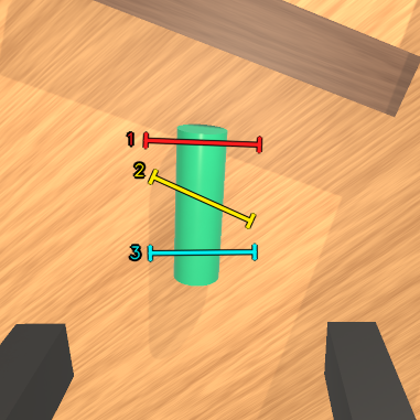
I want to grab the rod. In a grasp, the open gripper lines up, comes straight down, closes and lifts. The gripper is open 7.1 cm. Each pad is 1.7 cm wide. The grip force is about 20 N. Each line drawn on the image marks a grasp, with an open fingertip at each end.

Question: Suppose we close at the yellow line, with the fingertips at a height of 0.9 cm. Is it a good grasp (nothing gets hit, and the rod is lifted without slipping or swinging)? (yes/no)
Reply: yes
